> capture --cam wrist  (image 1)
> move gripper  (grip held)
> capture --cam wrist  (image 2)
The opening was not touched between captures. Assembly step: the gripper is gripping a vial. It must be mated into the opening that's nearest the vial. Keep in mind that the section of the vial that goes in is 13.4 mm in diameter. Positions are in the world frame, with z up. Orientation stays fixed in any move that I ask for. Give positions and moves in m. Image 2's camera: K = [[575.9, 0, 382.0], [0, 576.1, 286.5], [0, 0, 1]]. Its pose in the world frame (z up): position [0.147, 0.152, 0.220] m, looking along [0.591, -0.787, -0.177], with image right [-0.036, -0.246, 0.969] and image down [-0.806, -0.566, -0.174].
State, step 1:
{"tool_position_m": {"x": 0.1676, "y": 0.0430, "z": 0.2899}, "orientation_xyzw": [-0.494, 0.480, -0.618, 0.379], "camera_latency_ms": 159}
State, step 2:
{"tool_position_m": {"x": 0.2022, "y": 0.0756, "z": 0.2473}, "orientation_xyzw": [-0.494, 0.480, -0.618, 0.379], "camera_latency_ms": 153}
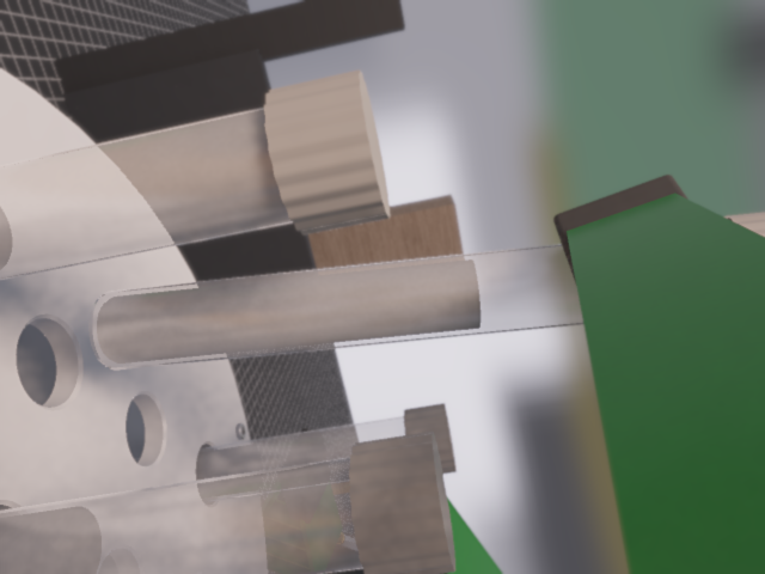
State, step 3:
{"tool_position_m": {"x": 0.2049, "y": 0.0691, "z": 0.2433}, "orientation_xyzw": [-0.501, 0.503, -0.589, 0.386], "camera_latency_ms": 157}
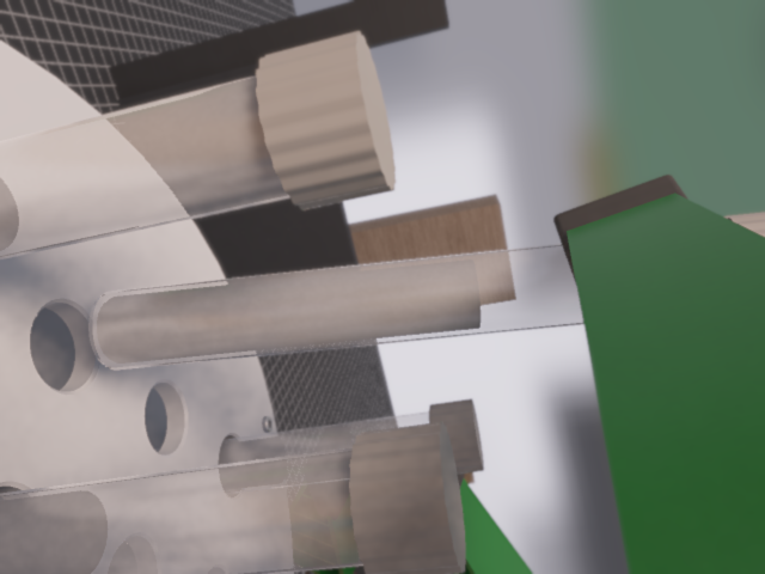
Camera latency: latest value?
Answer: 157 ms
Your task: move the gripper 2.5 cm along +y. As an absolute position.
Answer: {"x": 0.2049, "y": 0.0941, "z": 0.2433}
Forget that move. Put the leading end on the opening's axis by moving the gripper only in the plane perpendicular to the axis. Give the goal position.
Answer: {"x": 0.2030, "y": 0.0695, "z": 0.2433}
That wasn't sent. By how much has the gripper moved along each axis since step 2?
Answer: {"x": 0.0027, "y": -0.0065, "z": -0.0040}
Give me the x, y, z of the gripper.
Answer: {"x": 0.2049, "y": 0.0691, "z": 0.2433}
